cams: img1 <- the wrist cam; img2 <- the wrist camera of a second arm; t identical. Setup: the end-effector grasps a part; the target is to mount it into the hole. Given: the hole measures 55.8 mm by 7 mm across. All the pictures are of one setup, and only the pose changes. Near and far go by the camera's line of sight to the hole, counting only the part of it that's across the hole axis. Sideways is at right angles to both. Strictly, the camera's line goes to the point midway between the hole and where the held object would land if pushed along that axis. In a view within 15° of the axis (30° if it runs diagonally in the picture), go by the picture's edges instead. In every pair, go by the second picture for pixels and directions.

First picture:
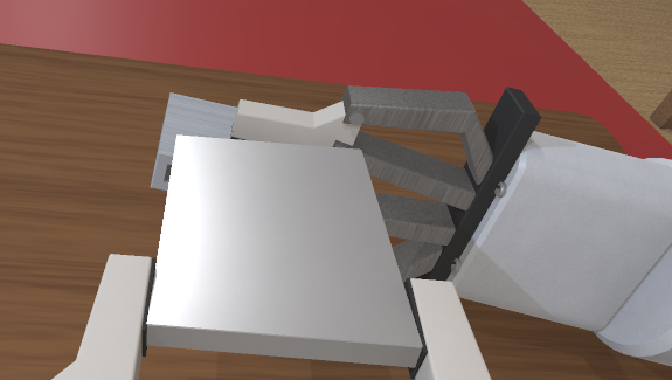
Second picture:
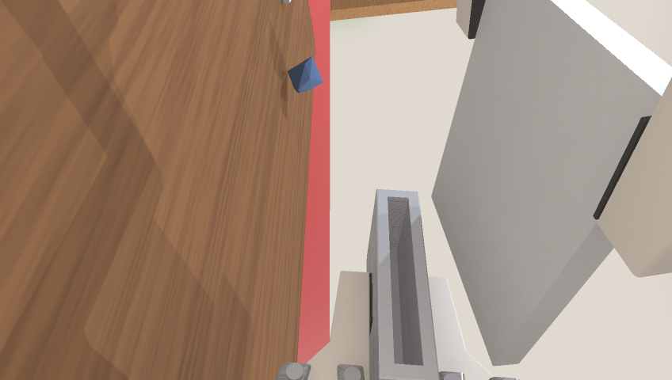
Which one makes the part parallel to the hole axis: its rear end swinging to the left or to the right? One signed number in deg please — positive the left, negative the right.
0

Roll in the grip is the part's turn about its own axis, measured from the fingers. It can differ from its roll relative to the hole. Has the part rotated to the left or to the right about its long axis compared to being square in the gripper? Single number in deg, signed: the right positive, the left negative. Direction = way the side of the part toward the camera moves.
0

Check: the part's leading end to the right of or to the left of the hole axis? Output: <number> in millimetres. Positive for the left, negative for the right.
-16.8

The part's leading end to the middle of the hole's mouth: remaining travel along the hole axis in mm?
2.6 mm

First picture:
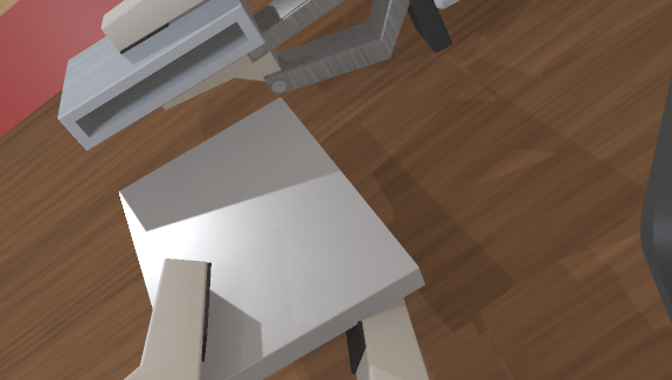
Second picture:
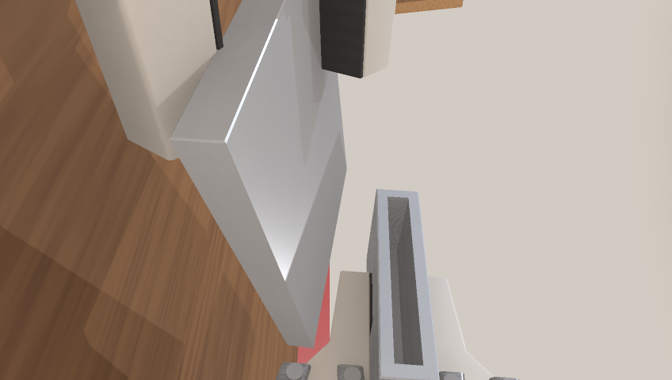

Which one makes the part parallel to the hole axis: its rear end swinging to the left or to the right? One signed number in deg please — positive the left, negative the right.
-5

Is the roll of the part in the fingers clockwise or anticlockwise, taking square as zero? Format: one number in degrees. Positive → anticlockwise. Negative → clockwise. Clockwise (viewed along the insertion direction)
29

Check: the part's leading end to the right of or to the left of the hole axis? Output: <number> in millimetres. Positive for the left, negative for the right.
23.4

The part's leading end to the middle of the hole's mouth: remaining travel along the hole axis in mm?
7.1 mm
